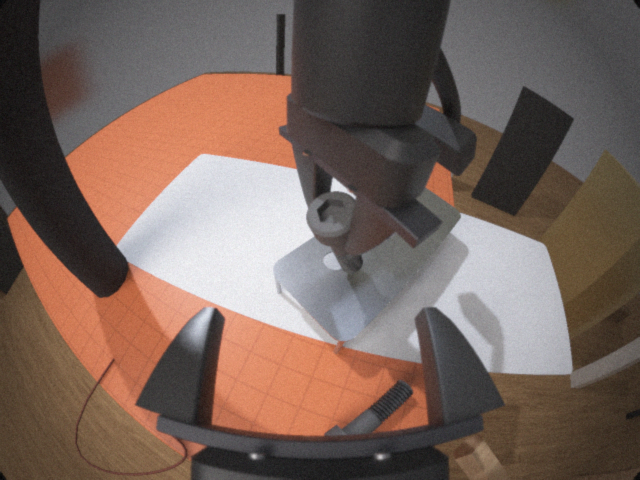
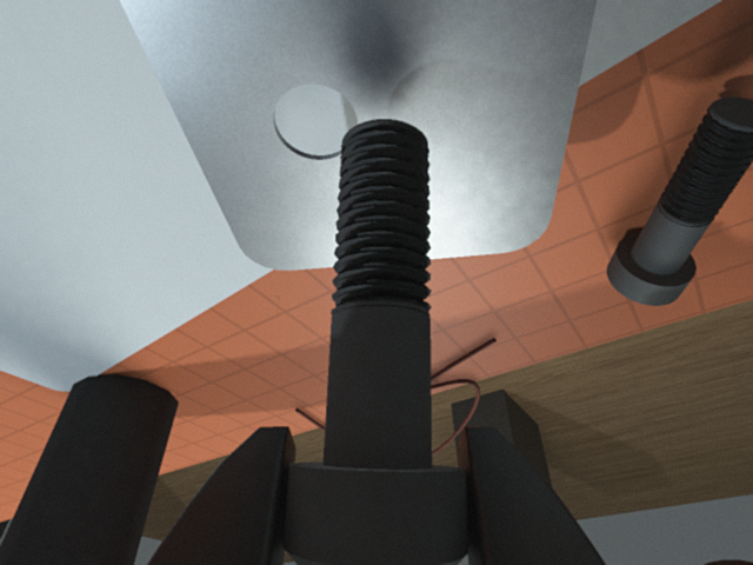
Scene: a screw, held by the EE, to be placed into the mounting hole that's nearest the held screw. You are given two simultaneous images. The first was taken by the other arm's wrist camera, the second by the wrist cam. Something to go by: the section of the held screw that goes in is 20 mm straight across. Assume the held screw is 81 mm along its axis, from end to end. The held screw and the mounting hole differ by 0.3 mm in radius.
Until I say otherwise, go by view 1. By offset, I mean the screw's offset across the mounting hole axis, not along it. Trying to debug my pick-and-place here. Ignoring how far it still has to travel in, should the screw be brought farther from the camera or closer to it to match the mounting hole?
Farther
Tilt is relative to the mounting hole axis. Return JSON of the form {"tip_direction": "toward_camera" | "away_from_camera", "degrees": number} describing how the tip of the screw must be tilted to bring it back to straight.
{"tip_direction": "toward_camera", "degrees": 16}
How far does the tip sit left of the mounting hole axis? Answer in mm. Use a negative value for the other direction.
-15.1
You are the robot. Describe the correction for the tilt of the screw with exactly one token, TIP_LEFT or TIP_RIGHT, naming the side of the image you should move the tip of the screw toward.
TIP_LEFT
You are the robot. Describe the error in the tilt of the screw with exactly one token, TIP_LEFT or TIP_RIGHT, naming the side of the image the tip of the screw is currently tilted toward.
TIP_RIGHT
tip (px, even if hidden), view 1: [351, 263]
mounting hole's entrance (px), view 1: [334, 260]
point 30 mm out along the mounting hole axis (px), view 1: [338, 239]
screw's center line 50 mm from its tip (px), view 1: [341, 236]
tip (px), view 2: [385, 144]
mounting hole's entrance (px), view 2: [315, 124]
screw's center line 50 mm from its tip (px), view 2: [379, 371]
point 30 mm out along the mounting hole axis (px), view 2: [303, 204]
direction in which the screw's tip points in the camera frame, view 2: [0.03, -0.95, 0.32]
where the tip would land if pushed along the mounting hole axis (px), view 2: [384, 112]
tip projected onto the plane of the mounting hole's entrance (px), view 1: [349, 271]
